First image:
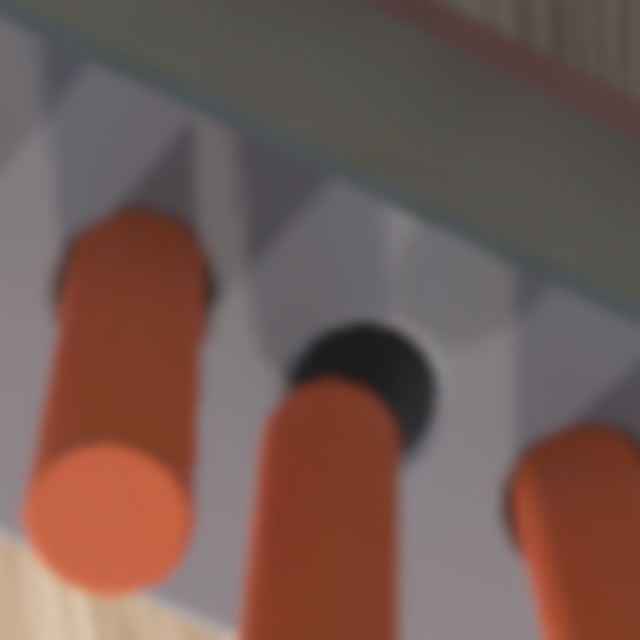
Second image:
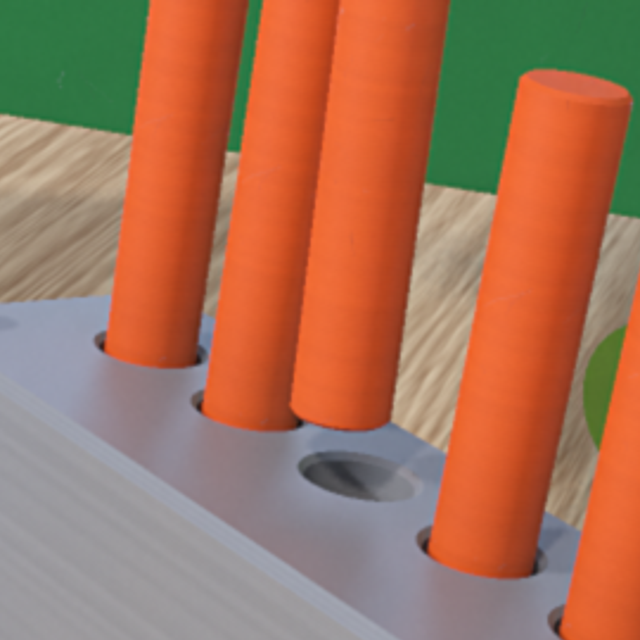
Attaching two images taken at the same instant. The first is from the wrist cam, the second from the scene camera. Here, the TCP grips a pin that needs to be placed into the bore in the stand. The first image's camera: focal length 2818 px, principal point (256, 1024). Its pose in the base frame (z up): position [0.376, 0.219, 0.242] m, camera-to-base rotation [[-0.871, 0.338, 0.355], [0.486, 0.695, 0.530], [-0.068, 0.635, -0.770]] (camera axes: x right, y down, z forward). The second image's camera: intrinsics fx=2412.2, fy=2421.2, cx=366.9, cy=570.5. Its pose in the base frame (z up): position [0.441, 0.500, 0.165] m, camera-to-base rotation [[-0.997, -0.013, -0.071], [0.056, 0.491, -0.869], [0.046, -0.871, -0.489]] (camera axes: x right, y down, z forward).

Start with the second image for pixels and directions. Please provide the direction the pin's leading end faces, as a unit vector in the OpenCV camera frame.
[-0.13, 0.91, 0.39]

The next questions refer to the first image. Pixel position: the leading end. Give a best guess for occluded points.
(329, 446)

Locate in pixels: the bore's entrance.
(363, 399)

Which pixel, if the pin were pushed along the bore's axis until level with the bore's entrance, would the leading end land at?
(327, 418)

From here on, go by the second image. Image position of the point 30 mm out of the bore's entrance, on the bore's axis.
(416, 168)

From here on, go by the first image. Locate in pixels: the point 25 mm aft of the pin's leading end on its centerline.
(321, 590)

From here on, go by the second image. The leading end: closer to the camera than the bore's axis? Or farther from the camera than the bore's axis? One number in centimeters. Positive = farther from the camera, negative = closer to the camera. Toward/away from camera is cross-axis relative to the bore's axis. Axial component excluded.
0.0

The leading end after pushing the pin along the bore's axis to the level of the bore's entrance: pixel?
(330, 472)

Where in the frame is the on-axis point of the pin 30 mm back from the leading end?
(382, 98)

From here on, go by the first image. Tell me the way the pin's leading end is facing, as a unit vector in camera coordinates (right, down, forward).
[0.04, -0.52, 0.85]

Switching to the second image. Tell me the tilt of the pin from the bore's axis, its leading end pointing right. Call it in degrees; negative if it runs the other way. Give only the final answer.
2

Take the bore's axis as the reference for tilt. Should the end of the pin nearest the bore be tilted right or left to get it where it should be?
left

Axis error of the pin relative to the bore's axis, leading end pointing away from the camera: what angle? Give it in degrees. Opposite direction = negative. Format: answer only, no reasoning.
-1

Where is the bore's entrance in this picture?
(360, 475)

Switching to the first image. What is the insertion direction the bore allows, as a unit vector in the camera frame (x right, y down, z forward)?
[0.00, -0.52, 0.85]

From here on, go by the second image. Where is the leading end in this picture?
(340, 415)
